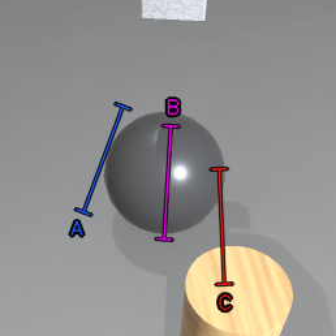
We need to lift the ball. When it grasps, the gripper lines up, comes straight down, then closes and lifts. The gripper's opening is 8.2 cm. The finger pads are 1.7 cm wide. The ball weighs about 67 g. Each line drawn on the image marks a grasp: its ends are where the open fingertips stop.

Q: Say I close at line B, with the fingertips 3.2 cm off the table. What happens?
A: It's held firmly, and lifts cleanly.
